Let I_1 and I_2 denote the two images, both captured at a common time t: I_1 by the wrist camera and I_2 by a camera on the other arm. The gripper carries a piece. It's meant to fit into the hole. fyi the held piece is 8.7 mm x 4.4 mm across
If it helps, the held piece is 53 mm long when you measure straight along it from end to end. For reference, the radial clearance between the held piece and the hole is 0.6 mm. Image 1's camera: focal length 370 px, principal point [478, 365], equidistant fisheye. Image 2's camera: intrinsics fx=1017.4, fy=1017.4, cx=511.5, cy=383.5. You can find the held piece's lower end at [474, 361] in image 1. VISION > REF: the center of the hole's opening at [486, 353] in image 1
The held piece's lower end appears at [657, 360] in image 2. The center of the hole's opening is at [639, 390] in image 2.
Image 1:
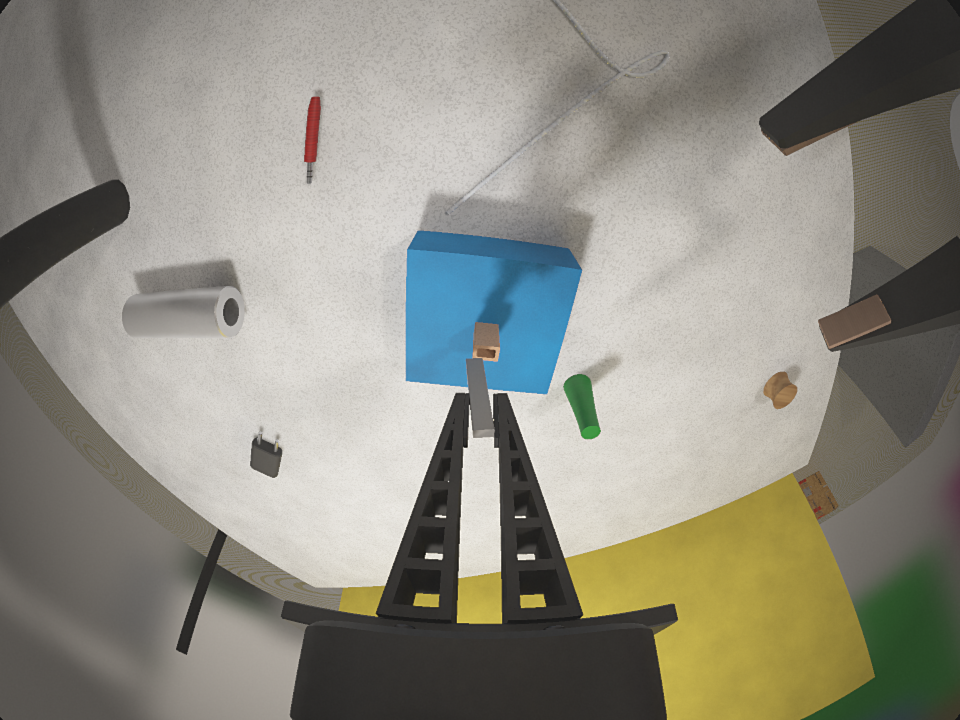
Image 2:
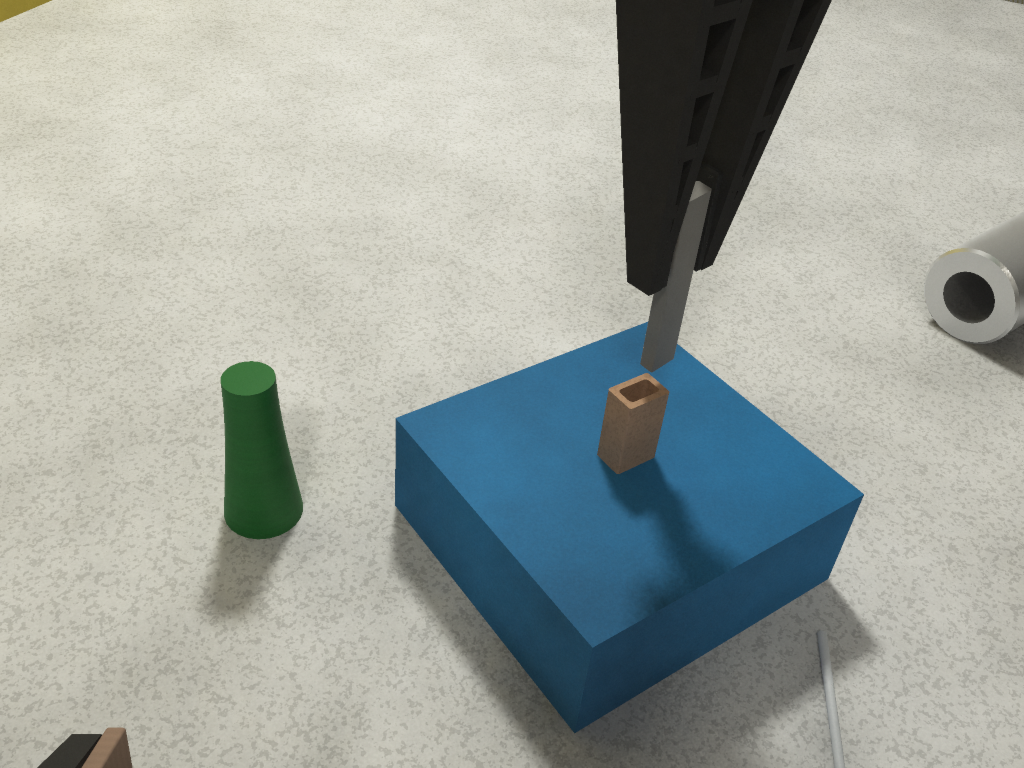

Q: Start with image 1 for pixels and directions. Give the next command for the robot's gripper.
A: Swing the piece's tail end 5 degrees left and 4 degrees to the far side, pivoting on its leading end. Roll it 7 degrees clockwise, as seen from its tail end. Move the piece 6.1 mm right and 0.8 mm to the near side. Then guide it straight in.
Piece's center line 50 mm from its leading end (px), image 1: [483, 429]
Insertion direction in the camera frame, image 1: [0.01, -0.60, 0.80]
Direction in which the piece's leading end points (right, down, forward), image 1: [-0.08, -0.55, 0.83]
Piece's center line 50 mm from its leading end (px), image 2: [690, 201]
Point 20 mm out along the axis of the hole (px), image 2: [651, 328]
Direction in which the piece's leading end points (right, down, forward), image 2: [-0.05, 0.69, 0.72]
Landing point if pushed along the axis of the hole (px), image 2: [652, 380]
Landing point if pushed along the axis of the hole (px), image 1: [474, 354]
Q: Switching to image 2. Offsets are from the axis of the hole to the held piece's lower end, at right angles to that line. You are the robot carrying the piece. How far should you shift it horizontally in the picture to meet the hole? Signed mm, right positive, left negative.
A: -2.9 mm
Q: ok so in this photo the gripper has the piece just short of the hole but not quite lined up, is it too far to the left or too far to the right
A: too far to the right
